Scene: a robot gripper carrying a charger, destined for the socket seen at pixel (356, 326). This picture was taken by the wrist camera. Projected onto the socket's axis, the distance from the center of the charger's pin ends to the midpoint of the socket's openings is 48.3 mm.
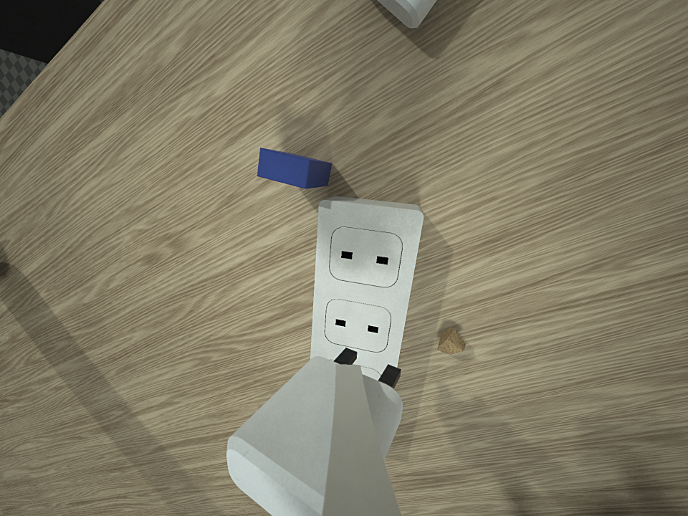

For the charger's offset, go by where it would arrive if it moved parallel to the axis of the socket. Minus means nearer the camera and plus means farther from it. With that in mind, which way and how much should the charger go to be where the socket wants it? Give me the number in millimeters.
+15.0 mm
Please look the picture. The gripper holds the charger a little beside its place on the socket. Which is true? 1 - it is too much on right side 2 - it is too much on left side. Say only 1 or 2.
1
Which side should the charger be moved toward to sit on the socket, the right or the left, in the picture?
left
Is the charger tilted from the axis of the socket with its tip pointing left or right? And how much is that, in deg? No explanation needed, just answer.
right, 16 deg
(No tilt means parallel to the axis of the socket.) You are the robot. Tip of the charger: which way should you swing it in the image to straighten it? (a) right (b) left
b
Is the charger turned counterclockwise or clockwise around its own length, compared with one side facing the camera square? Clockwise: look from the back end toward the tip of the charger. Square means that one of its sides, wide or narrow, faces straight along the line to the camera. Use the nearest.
counterclockwise
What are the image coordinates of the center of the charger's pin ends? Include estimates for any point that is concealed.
(372, 360)
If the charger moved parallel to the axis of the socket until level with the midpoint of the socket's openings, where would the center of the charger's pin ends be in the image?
(381, 312)
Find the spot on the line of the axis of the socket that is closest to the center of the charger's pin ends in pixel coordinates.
(339, 376)
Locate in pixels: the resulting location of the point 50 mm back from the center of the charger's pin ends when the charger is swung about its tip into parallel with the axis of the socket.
(352, 466)
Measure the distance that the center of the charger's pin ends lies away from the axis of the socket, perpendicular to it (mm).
20.0 mm
